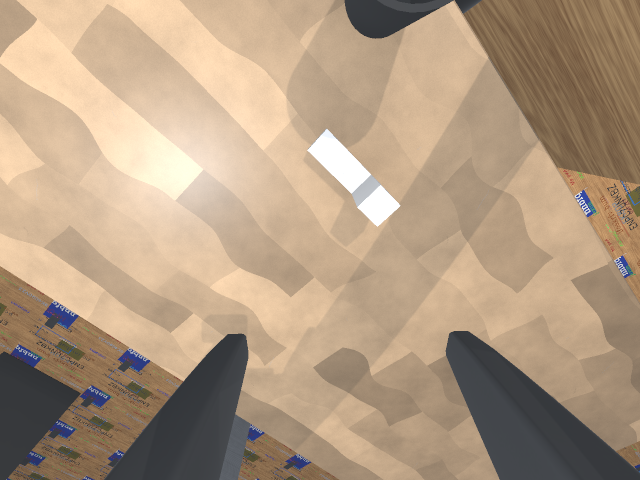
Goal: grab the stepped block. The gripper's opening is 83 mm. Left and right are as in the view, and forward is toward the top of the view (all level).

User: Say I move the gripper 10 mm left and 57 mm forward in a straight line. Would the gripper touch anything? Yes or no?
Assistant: No
